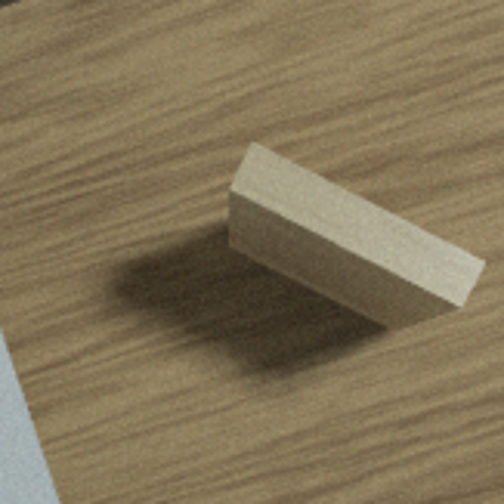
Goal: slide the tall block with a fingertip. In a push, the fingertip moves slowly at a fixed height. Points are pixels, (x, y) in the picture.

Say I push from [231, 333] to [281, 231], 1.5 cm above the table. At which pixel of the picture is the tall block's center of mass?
[336, 253]

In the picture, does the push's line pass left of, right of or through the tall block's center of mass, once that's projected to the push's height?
Left of it

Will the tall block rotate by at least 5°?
Yes
